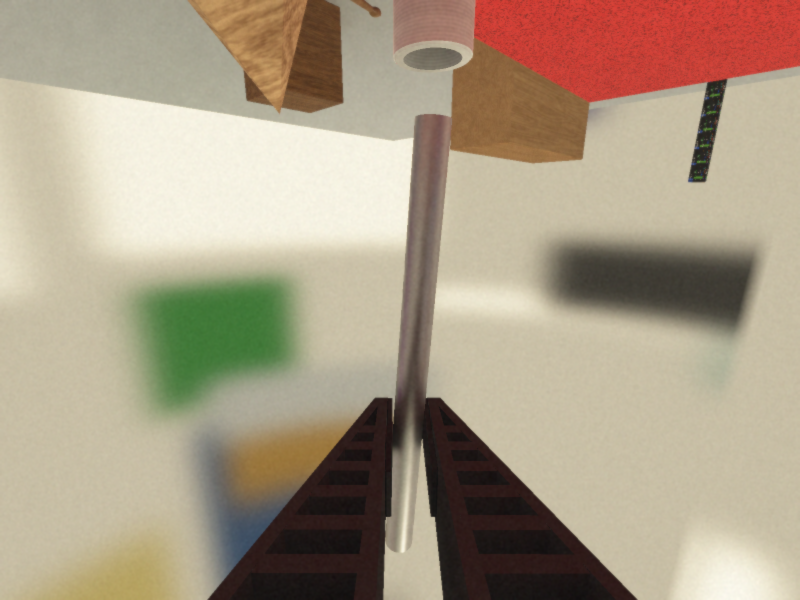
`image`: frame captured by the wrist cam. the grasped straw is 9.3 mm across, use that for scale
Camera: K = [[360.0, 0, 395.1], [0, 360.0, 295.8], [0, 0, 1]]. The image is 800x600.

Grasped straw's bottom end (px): [433, 118]
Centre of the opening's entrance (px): [432, 59]
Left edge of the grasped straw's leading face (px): [414, 117]
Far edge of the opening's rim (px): [432, 69]
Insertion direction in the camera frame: [0.00, -0.97, -0.26]
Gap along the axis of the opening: 10 mm
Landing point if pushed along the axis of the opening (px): [434, 72]
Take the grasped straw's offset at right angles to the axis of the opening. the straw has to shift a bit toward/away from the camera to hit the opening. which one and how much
toward, 9 mm
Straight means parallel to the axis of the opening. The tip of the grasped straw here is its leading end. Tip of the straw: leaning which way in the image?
Right
